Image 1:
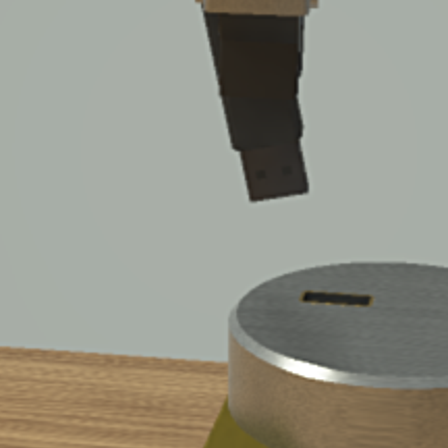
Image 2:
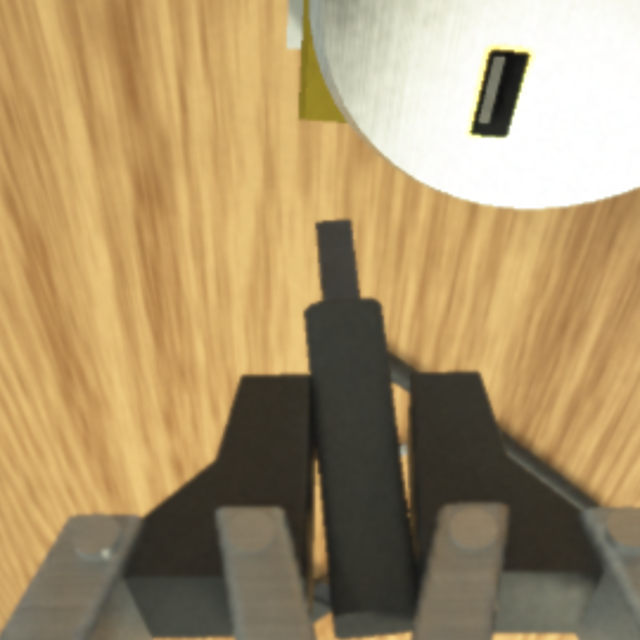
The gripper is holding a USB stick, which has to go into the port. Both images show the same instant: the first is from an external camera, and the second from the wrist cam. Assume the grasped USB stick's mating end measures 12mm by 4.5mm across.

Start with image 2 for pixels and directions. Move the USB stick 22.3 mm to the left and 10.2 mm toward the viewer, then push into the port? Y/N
No. That move goes the wrong way. Tilt the USB stick's tail end 4° to the left and 12° toward the viewer, pivoting on its tip. Roll it 6° clockwise, as seen from its tail end. Move the USB stick 22.3 mm to the right and 10.2 mm toward the viewer. Then slide it straight in.
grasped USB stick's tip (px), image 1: (279, 194)
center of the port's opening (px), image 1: (336, 298)
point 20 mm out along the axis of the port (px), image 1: (339, 198)
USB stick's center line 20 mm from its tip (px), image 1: (260, 102)
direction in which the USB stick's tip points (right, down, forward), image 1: [0.19, 0.92, 0.34]
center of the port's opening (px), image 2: (498, 95)
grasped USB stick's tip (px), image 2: (334, 246)
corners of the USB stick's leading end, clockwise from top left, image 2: (315, 220), (351, 217), (351, 271), (318, 273)
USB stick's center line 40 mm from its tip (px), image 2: (366, 541)
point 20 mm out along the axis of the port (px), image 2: (514, 203)
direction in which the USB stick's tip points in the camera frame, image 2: [-0.10, -0.92, 0.37]
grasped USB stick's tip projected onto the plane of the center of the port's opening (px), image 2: (335, 174)
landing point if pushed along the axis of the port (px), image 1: (278, 260)
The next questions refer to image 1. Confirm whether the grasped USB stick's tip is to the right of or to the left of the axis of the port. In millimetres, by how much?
left, 11.6 mm
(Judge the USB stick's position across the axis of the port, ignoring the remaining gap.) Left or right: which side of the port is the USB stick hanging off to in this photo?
left
